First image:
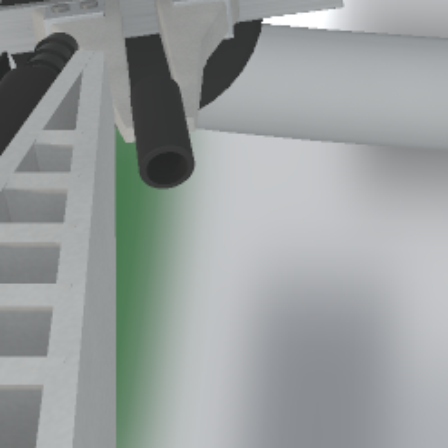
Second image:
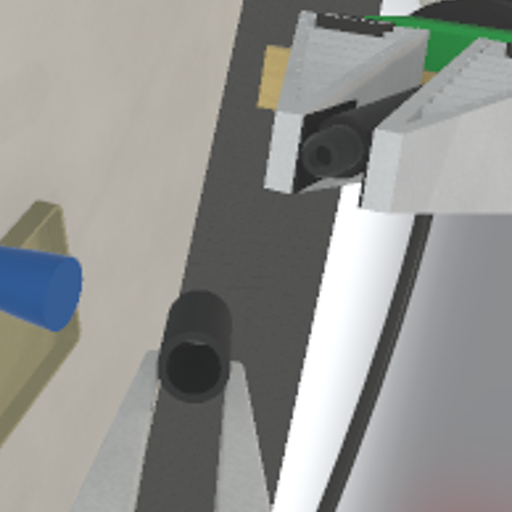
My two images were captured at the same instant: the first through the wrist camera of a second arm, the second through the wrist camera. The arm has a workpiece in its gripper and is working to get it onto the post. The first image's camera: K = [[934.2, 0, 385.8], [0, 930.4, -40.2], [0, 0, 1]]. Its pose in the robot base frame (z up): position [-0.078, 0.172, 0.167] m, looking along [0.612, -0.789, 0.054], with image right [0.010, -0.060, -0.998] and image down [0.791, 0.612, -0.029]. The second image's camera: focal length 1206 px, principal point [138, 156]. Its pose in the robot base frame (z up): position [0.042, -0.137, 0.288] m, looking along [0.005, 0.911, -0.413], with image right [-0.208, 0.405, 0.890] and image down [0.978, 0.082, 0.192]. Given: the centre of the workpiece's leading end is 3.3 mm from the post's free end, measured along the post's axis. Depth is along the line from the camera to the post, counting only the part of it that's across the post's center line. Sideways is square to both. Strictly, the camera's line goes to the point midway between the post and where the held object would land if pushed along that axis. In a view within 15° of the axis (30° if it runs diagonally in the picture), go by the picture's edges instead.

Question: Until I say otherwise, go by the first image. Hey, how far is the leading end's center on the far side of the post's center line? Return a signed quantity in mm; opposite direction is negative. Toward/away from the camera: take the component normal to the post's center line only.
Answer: +20.7

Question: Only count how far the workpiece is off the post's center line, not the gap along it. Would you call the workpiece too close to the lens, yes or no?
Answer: No

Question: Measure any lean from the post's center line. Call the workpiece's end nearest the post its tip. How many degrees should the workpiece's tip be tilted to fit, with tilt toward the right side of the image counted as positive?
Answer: -17°

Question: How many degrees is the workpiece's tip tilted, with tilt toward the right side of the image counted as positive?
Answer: 17°

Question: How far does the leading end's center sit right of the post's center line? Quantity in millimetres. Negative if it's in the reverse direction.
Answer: +27.1

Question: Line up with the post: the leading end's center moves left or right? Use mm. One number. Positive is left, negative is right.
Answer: +27.1
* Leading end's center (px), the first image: [167, 168]
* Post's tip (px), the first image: [62, 46]
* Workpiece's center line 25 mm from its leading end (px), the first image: [155, 95]
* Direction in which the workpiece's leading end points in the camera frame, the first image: [0.30, 0.46, -0.84]
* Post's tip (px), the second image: [319, 157]
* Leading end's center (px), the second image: [199, 321]
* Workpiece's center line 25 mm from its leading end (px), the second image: [193, 367]
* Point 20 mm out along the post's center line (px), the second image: [285, 173]
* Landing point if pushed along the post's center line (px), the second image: [206, 316]
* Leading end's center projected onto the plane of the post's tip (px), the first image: [163, 179]
